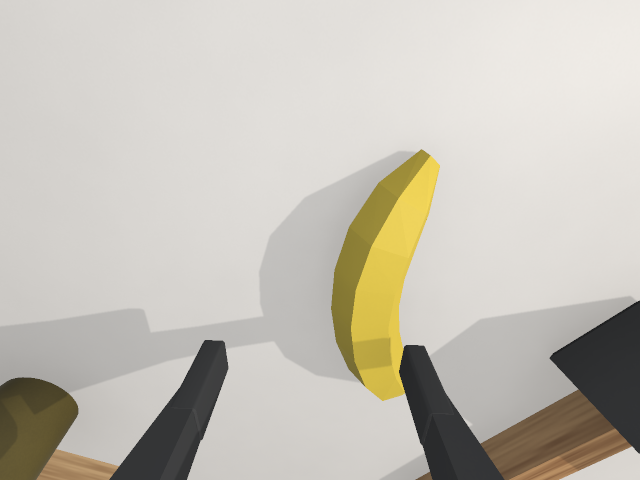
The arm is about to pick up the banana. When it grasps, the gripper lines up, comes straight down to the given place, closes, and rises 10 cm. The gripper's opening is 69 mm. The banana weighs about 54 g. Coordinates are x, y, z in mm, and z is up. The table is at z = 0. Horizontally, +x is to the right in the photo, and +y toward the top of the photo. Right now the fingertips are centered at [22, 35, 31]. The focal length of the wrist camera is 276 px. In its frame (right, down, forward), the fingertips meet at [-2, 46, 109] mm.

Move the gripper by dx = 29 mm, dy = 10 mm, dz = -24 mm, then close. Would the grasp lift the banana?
Yes.

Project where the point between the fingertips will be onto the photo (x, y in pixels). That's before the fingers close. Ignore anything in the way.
[378, 299]

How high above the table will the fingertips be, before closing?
7 mm

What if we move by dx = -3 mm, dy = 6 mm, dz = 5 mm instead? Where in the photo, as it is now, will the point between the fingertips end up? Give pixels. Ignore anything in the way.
[306, 354]
